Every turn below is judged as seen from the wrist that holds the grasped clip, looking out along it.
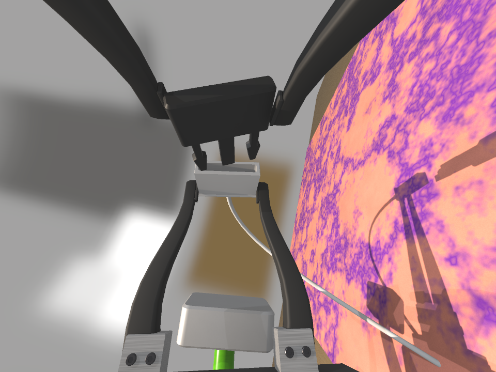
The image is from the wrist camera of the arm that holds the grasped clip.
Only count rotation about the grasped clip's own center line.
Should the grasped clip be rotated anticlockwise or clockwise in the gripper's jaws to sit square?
clockwise

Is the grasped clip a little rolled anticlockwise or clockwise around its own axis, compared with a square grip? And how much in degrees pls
15° anticlockwise

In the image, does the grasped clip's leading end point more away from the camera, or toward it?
away
